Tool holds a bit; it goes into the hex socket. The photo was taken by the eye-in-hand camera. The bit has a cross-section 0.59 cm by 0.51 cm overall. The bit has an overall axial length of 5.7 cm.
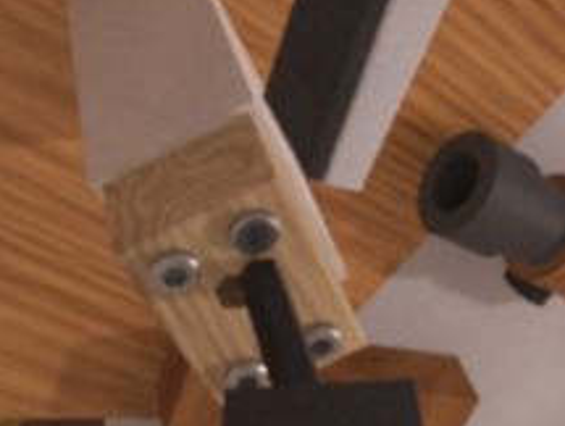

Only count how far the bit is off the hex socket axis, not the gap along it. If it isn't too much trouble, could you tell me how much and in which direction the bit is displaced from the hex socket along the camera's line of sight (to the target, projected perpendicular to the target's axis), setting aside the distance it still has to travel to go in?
1.9 mm toward the camera
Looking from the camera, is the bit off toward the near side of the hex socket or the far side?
Near side
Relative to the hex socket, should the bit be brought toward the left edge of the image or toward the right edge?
It should be brought toward the left edge.
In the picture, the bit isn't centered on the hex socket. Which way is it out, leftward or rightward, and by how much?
Rightward, 3.5 mm
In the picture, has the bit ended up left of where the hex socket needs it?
No
